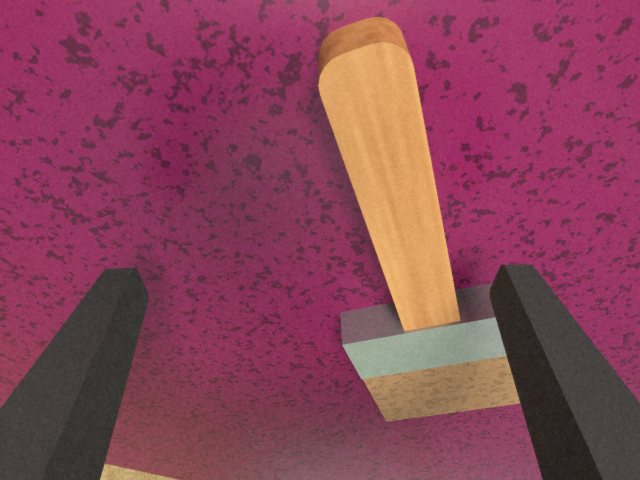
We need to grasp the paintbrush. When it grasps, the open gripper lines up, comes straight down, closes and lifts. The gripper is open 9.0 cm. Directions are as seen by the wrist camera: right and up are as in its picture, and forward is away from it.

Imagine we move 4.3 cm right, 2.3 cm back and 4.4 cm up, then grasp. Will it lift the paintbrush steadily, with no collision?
Yes

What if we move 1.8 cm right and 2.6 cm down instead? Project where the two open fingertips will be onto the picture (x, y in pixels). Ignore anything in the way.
(214, 383) and (566, 379)

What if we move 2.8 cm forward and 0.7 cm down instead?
(177, 295) and (460, 292)

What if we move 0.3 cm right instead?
(154, 280) and (506, 277)

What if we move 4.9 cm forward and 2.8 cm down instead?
(196, 343) and (442, 341)

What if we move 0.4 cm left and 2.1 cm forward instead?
(158, 274) and (456, 271)
